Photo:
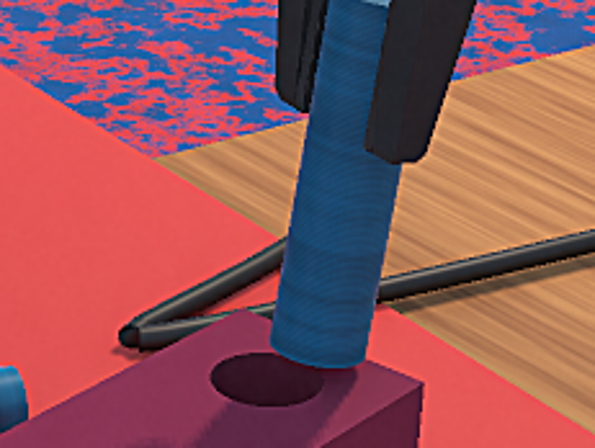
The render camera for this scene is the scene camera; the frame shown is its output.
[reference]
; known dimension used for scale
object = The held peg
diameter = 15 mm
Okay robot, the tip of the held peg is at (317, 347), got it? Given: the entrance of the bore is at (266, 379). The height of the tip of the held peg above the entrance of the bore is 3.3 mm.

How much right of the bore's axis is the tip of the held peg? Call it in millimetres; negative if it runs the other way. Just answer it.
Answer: 7.4
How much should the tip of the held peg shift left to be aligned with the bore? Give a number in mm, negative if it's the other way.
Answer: 7.4
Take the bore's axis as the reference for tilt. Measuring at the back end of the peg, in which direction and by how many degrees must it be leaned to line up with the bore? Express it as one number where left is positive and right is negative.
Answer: +5.7°
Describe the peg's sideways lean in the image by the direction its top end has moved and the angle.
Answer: Right, 5.7°
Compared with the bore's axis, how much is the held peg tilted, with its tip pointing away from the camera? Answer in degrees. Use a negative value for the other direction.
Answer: -4.8
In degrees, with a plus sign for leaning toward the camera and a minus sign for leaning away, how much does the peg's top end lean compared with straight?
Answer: -4.8°
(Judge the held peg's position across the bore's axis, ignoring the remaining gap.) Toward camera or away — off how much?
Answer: 5.4 mm away from the camera.
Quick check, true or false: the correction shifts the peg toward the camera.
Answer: True
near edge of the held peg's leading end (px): (316, 366)
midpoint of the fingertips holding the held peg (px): (346, 130)
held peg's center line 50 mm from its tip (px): (374, 37)
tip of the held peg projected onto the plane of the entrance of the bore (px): (315, 366)
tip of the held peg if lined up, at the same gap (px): (267, 360)
